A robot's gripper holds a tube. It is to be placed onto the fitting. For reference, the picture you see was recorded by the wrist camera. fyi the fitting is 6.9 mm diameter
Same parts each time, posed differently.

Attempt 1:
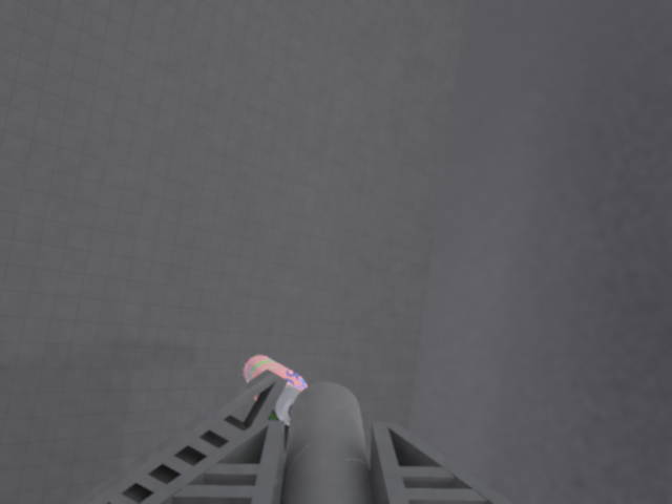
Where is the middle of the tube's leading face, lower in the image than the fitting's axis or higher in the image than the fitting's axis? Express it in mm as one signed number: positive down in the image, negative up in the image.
0.2
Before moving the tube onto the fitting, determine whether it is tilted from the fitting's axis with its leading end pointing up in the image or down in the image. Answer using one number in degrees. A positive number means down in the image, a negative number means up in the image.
-18
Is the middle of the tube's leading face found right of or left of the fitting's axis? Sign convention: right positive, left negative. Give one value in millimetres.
5.0
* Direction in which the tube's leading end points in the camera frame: [-0.01, -0.17, 0.98]
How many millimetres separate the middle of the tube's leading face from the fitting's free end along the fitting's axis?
Hard to tell from nearly end-on: probably 0 to 10 mm. A side view would help.

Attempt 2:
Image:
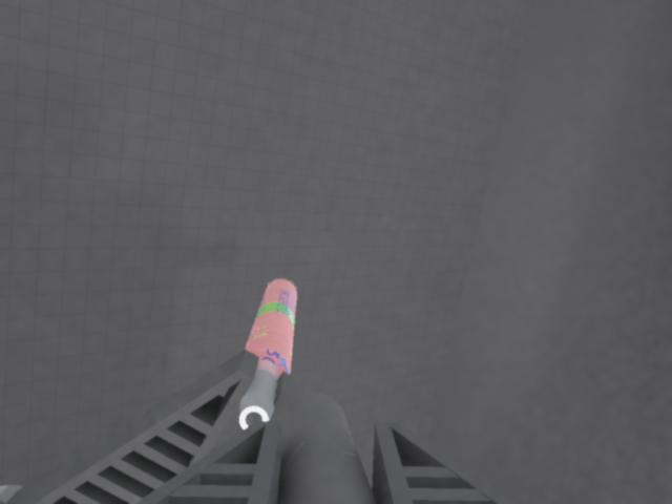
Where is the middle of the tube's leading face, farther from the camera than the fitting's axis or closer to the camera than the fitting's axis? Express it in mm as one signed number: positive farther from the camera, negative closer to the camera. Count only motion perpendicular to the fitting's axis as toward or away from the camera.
-1.2
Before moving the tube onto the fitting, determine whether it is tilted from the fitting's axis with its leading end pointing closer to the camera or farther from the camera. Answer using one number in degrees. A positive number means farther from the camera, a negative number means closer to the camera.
5
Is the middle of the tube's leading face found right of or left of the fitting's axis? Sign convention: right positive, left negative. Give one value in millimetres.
10.8
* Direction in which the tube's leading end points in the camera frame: [-0.10, -0.07, 0.99]
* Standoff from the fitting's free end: 2.7 mm

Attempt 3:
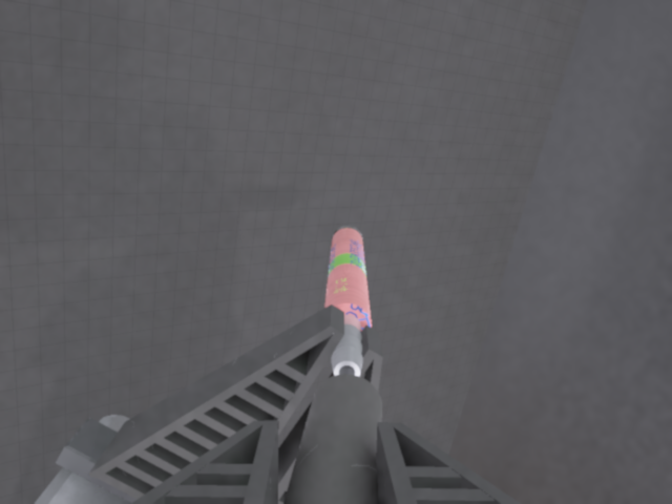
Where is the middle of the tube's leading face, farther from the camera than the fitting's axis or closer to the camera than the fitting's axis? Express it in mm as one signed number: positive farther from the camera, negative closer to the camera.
0.0
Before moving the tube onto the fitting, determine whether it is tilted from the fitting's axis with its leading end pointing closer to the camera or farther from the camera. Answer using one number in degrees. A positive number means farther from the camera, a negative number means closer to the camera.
0
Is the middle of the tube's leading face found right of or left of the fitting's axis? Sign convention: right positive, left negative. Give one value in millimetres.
0.1
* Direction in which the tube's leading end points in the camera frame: [0.13, -0.26, 0.96]
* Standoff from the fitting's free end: 12.1 mm

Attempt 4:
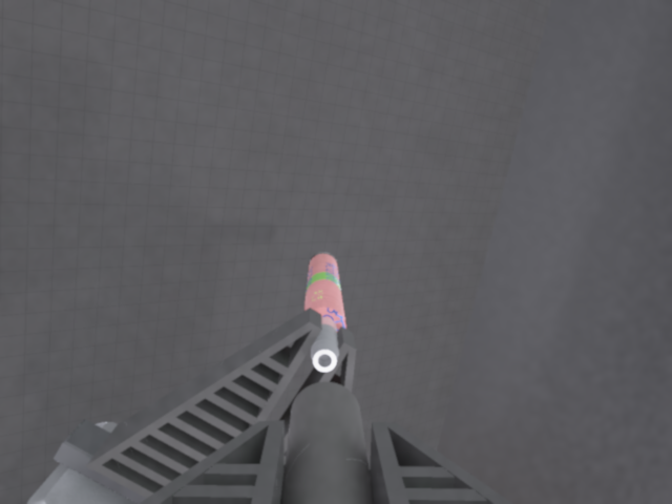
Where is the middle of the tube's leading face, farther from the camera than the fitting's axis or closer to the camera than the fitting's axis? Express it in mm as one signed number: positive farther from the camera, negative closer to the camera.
0.0
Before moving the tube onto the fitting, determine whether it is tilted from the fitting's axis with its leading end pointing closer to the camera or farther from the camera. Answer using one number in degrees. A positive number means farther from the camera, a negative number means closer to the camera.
0
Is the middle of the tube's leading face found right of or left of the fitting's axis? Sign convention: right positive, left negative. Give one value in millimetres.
0.0
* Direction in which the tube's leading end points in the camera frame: [-0.01, -0.17, 0.98]
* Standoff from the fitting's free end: 26.4 mm

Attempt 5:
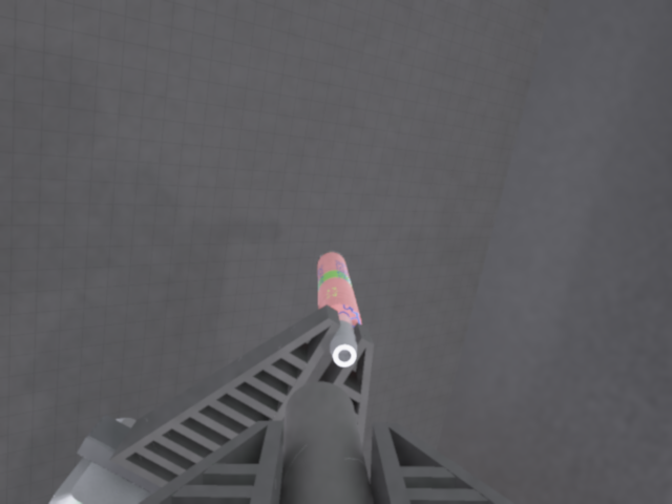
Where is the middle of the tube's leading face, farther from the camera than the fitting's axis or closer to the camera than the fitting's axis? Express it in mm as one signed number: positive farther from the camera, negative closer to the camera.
-0.6
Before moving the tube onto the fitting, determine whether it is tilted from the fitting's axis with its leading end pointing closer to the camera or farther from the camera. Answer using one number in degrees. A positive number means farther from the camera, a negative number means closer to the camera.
0
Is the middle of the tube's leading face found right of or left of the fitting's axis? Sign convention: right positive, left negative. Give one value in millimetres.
-6.2
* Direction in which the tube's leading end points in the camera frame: [-0.05, -0.18, 0.98]
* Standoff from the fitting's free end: 29.7 mm

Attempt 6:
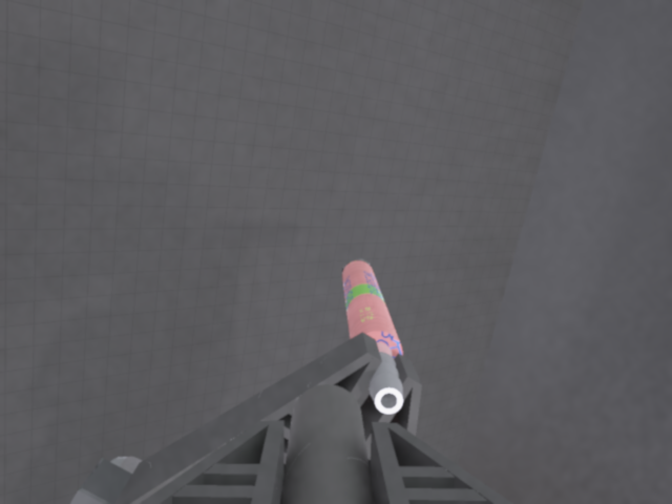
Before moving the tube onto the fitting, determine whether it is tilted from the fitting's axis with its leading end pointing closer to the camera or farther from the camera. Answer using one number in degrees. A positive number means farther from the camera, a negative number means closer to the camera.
2
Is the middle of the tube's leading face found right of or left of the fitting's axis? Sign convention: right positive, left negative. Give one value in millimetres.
-12.1
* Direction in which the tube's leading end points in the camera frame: [0.00, -0.15, 0.99]
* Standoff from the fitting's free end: 6.0 mm
